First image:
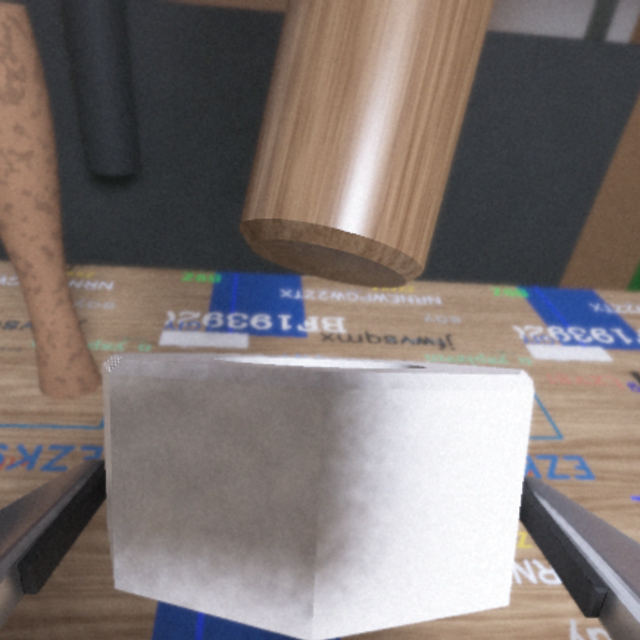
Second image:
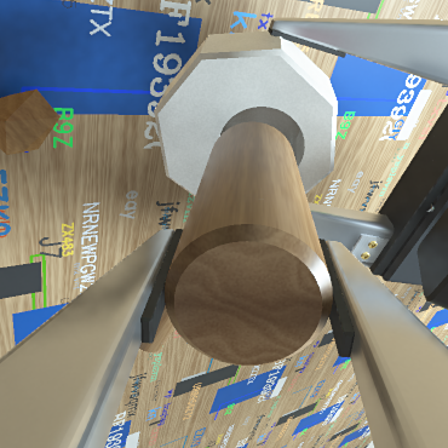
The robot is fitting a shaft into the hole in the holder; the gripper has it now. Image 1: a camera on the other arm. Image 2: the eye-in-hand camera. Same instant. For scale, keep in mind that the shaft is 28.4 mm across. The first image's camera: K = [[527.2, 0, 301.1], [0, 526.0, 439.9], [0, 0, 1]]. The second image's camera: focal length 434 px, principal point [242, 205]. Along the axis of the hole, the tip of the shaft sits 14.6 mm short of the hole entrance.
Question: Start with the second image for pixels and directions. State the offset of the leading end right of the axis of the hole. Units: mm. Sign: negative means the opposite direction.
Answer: -3.0
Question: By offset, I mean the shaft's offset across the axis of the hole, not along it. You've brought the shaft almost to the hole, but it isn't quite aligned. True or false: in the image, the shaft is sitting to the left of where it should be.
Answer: True
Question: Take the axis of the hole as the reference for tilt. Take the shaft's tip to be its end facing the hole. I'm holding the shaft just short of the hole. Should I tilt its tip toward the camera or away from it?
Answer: Toward the camera.
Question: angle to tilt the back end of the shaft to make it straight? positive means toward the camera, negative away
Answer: -11°
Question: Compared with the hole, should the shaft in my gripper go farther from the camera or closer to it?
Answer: It should go farther from the camera.
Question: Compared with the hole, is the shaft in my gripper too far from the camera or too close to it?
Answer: It's too close to the camera.
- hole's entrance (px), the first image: [319, 362]
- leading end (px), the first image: [327, 266]
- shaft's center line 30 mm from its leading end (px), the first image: [376, 59]
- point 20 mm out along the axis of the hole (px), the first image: [325, 223]
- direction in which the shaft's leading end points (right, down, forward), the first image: [-0.23, 0.96, 0.13]
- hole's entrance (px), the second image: [261, 147]
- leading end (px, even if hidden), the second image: [252, 162]
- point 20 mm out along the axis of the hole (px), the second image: [260, 174]
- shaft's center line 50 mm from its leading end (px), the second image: [250, 225]
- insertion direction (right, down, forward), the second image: [0.05, -0.56, 0.83]
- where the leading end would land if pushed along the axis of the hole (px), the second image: [253, 143]
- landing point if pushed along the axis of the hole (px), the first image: [323, 361]
